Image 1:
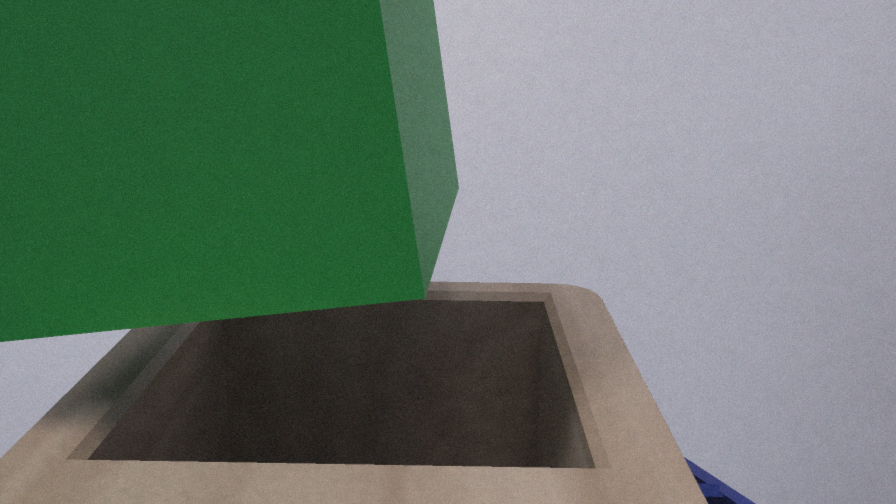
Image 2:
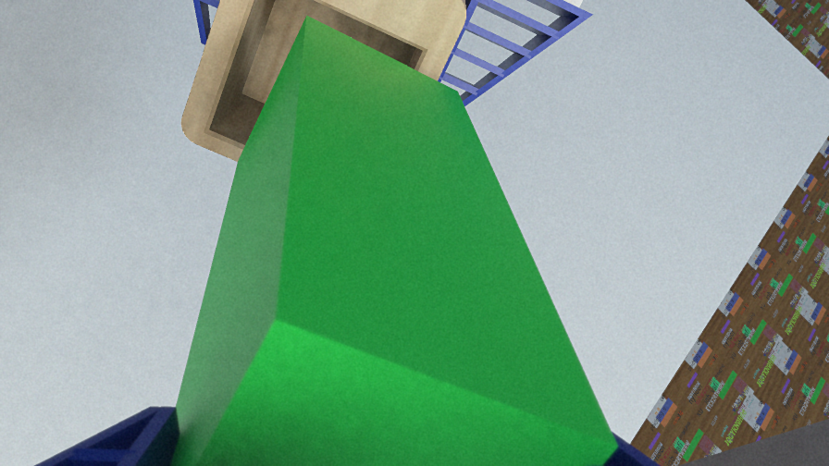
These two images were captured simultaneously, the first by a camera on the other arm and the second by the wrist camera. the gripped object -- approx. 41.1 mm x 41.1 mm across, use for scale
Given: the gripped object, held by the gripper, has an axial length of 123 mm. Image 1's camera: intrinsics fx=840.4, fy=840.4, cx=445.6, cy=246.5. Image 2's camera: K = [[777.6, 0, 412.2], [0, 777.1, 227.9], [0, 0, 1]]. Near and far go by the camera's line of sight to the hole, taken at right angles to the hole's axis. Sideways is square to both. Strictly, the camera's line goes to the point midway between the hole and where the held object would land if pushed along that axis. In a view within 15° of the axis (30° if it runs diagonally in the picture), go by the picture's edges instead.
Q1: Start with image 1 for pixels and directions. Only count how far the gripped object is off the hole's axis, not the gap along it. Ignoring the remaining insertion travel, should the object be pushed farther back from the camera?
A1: No.

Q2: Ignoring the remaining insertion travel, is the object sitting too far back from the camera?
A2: Yes.

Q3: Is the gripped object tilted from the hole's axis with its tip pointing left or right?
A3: Right

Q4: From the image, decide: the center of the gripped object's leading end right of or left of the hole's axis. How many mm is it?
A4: Left, 11 mm

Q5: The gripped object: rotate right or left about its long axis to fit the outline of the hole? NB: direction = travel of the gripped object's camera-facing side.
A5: Right
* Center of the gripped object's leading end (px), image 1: [256, 251]
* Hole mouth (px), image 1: [365, 356]
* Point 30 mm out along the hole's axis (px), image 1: [362, 78]
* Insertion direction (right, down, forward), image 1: [-0.01, 0.96, 0.27]
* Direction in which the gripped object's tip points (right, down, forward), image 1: [0.14, 0.95, 0.27]
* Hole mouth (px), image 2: [312, 92]
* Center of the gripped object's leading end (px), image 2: [346, 126]
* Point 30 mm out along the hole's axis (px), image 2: [290, 128]
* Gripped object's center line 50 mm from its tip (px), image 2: [352, 219]
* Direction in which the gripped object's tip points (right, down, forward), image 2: [-0.09, -0.48, 0.87]
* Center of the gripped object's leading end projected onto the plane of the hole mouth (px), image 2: [352, 112]
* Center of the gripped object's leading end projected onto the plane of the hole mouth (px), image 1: [261, 351]
